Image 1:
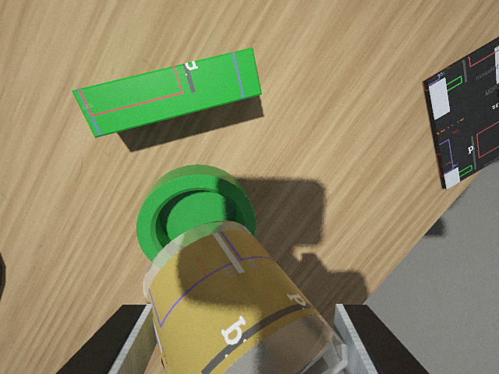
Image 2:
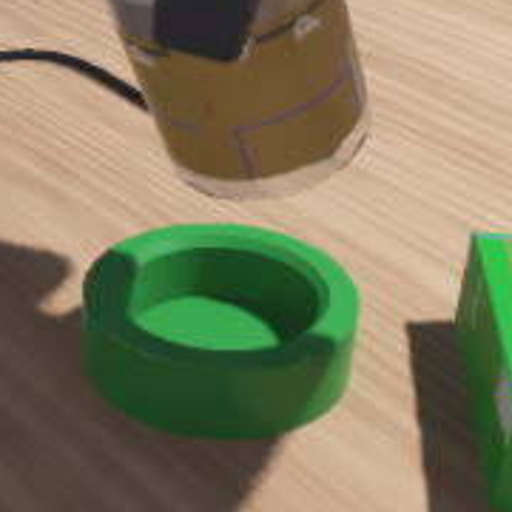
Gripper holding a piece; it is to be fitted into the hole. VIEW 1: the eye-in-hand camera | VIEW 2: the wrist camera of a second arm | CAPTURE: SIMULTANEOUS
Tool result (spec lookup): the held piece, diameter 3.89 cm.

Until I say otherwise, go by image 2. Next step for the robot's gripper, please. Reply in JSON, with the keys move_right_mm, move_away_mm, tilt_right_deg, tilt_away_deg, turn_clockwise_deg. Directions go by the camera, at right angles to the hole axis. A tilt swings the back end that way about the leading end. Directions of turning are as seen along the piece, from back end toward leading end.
{"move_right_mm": -7.8, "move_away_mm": 3.1, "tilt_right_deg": 16, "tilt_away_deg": 18, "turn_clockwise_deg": 0}
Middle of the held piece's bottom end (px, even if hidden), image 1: [202, 263]
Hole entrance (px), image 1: [199, 230]
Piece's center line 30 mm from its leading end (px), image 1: [247, 346]
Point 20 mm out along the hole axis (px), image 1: [199, 255]
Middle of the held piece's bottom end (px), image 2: [270, 134]
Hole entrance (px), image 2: [221, 287]
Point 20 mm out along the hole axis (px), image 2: [226, 200]
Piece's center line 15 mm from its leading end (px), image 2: [251, 73]
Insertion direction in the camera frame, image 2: [0.04, 0.79, 0.62]
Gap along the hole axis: 36.1 mm
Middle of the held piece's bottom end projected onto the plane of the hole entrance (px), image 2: [259, 298]
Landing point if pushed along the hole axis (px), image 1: [200, 215]
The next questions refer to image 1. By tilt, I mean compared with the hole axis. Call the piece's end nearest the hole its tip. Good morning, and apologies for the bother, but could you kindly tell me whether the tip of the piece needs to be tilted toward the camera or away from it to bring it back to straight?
Away
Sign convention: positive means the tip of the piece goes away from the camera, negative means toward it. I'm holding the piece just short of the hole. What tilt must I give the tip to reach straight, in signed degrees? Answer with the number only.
11.5
